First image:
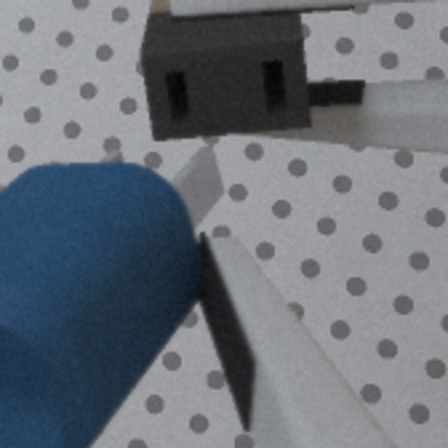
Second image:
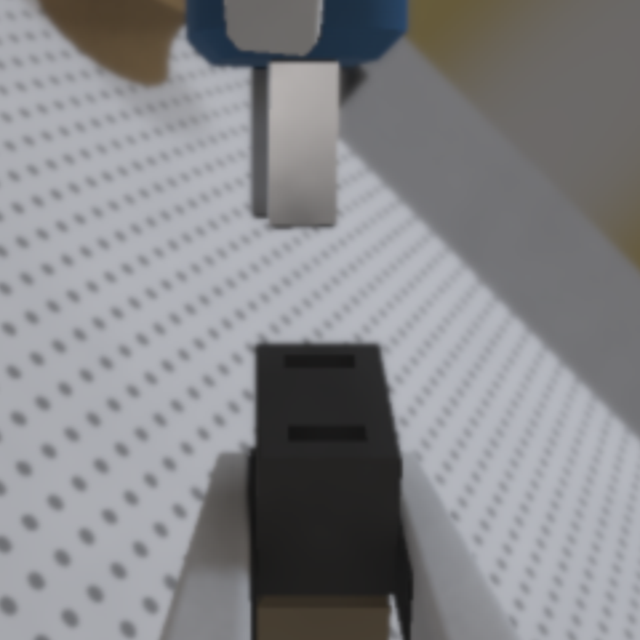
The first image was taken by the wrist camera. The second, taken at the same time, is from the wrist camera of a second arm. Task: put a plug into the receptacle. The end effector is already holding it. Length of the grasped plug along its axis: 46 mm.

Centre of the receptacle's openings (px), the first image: [225, 91]
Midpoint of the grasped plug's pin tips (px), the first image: [167, 169]
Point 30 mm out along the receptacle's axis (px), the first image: [221, 196]
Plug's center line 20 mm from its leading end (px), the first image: [95, 249]
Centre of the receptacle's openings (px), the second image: [323, 395]
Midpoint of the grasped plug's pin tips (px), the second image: [290, 222]
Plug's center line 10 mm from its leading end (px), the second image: [291, 119]
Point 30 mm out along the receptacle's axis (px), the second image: [334, 107]
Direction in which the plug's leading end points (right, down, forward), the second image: [0.00, 0.99, 0.14]
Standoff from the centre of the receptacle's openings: 15.5 mm
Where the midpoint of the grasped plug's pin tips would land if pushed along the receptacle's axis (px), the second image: [288, 356]
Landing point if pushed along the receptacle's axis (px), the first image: [174, 118]

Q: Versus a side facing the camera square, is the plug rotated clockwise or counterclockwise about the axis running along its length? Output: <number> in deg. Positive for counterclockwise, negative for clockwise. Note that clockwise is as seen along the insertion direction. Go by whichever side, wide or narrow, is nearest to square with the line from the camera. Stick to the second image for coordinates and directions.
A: 9

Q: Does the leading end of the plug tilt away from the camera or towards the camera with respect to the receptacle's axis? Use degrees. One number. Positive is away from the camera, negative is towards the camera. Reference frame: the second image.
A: -21

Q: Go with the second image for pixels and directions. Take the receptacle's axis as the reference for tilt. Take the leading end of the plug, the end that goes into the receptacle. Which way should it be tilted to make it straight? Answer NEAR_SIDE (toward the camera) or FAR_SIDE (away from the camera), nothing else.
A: FAR_SIDE

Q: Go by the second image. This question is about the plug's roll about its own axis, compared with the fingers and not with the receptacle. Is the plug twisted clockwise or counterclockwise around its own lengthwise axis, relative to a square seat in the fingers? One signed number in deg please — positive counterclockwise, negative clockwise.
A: 20

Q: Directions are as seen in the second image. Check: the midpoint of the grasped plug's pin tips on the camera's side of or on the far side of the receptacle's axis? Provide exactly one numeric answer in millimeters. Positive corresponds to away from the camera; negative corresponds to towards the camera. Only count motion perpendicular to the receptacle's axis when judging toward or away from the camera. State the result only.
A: 7.0

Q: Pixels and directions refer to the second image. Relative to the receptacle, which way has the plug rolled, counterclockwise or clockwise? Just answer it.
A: Counterclockwise

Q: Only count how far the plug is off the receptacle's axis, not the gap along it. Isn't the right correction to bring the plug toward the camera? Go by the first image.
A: Yes

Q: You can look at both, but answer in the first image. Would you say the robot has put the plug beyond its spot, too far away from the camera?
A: Yes

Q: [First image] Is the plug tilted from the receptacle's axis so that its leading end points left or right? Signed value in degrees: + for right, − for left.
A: 20

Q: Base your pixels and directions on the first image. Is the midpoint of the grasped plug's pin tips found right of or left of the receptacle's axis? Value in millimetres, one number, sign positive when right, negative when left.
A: -6.5
